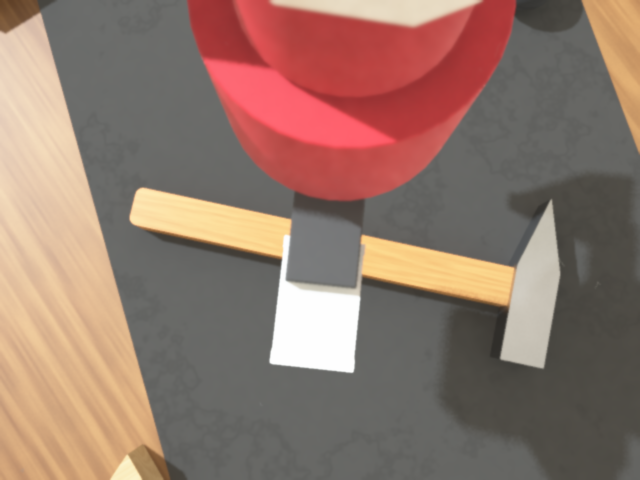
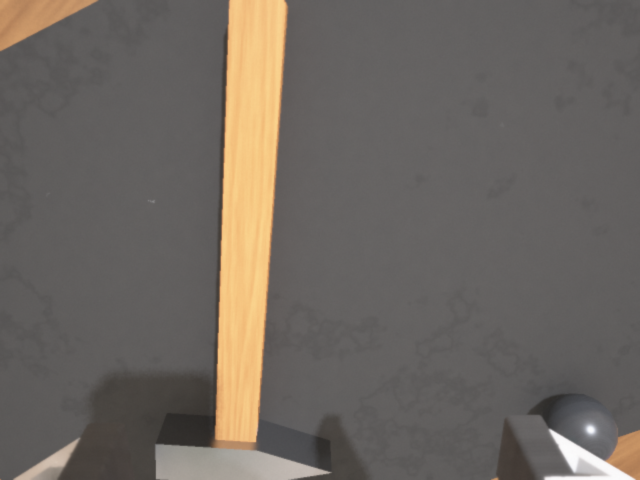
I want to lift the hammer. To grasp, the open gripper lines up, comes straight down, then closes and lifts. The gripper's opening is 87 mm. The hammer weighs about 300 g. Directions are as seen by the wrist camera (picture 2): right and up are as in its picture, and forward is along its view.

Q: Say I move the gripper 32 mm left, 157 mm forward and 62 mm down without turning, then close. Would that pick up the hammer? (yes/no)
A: no

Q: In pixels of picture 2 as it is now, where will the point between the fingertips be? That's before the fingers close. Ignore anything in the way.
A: (258, 450)

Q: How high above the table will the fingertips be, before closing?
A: 4 mm
